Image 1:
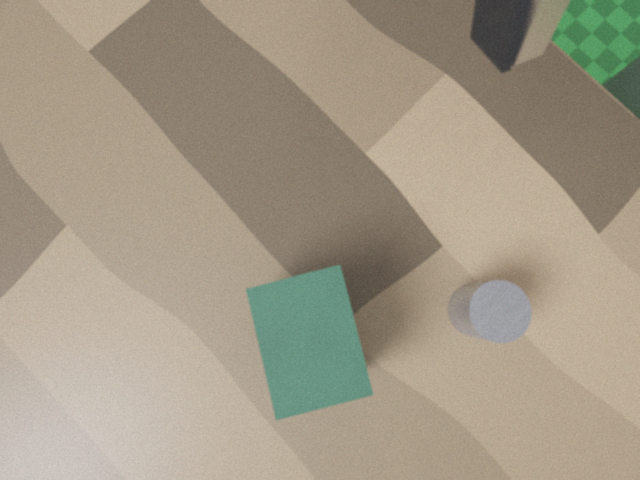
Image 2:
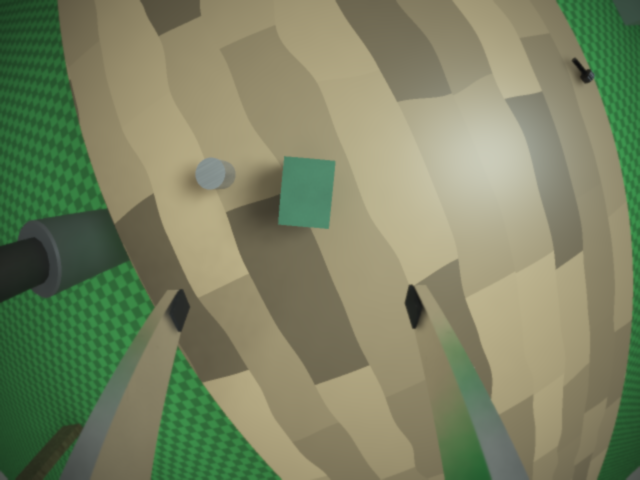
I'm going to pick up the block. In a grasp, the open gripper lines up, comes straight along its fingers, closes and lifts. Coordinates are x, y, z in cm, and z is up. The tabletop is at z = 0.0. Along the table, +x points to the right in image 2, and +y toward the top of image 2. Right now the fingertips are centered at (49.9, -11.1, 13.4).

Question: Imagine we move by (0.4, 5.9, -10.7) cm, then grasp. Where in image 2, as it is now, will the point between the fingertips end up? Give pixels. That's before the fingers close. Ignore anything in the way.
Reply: (307, 171)

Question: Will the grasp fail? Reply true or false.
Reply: false
